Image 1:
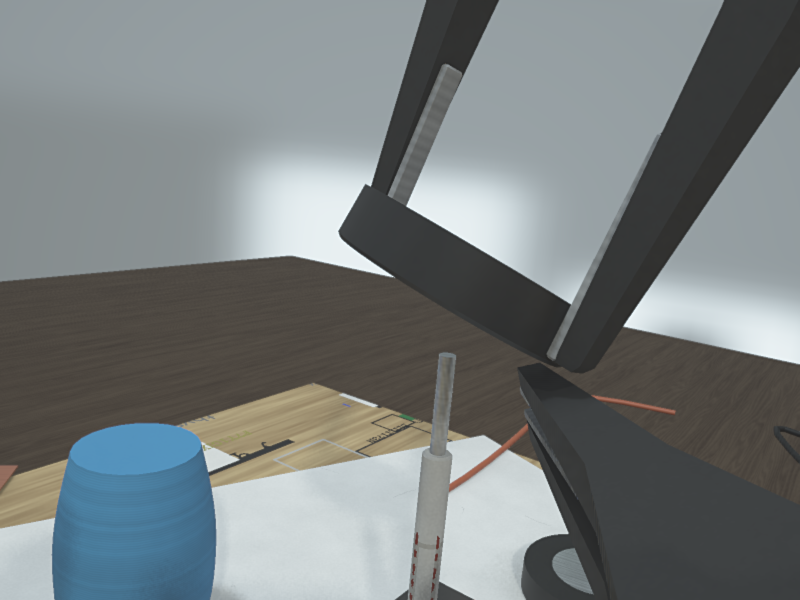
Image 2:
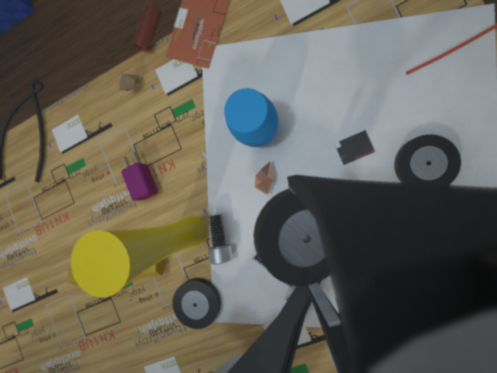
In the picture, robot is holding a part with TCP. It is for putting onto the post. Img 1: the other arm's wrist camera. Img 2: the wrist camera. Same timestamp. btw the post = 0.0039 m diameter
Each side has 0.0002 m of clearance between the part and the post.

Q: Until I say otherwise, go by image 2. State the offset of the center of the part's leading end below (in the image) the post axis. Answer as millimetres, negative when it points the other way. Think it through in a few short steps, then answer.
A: Leading end at [298, 232], post at [316, 207]
Gap along the axis ≈ 16.5 mm
Pushed straight on, it lands at [299, 228]
Its miss has a component of 21.5 px toward the bottom of the picture
Scale that way ≈ 1.62 px/mm
Offset = 21.5 / 1.62 = 13.3 mm
So: 13.3
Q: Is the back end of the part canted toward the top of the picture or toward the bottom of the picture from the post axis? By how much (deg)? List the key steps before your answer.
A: Leading end at [298, 232]
10 mm back along its center line: [305, 238]
If it were straight, that would be at [297, 235]
The difference has a component of 2.8 px toward the bottom of the picture
At about 1.9 px/mm, that's 2.8 / 1.9 = 1.5 mm
Its back end leans asin(1.5 / 10) = 9° that way, so its leading end points toward the top of the picture
So: Down, 9°
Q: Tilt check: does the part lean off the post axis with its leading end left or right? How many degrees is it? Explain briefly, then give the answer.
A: Leading end at [298, 232]
10 mm back along its center line: [305, 238]
If it were straight, that would be at [297, 235]
The difference has a component of 8.0 px right
At about 1.93 px/mm, that's 8.0 / 1.93 = 4.1 mm
Its back end leans asin(4.1 / 10) = 24° that way, so its leading end points left
So: Left, 24°
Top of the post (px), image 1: [447, 355]
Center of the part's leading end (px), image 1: [449, 299]
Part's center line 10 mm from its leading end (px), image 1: [474, 257]
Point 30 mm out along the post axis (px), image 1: [461, 225]
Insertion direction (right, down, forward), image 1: [-0.09, 0.97, 0.21]
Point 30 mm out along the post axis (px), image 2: [318, 210]
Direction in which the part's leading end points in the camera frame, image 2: [-0.23, -0.16, 0.96]
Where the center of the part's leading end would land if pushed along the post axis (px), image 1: [441, 377]
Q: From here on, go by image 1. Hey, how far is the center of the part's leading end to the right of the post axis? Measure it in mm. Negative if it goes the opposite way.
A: -0.9
